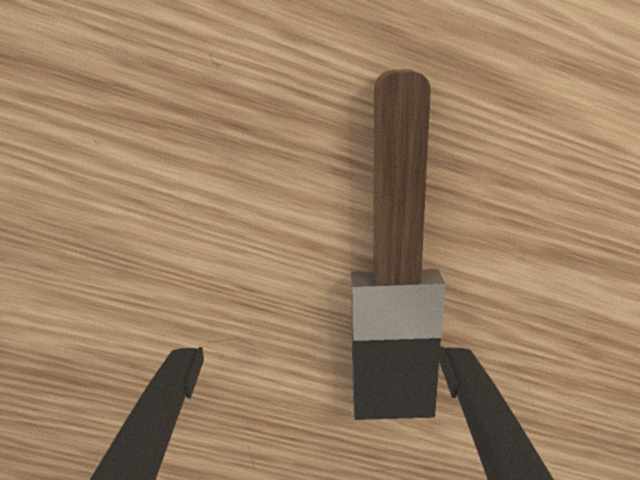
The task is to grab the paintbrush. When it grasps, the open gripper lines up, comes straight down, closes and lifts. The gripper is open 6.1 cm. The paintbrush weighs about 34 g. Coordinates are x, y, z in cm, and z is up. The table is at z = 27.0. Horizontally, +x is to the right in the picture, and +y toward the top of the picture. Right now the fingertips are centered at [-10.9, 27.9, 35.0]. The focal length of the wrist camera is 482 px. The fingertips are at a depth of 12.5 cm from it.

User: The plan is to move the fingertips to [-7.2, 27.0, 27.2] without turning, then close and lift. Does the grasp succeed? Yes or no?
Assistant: Yes

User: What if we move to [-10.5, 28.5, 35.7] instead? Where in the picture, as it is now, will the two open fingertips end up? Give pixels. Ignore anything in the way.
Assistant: [210, 349] and [464, 348]

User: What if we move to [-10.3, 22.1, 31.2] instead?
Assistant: [255, 415] and [416, 414]
